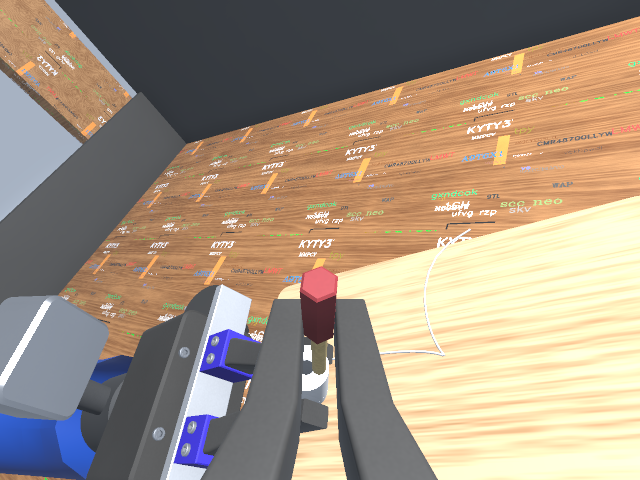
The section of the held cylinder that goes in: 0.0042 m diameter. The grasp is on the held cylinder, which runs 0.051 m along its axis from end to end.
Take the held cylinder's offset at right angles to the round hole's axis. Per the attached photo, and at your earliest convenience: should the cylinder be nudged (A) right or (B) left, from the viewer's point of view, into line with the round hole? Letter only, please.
B

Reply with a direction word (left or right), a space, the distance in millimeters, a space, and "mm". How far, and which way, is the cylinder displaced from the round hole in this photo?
right 4 mm

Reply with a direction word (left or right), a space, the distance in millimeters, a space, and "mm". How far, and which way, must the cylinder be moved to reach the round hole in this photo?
left 4 mm

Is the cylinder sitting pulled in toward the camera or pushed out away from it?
Pulled in toward the camera, 2 mm.

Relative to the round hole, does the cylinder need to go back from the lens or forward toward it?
Back from the lens, 2 mm.
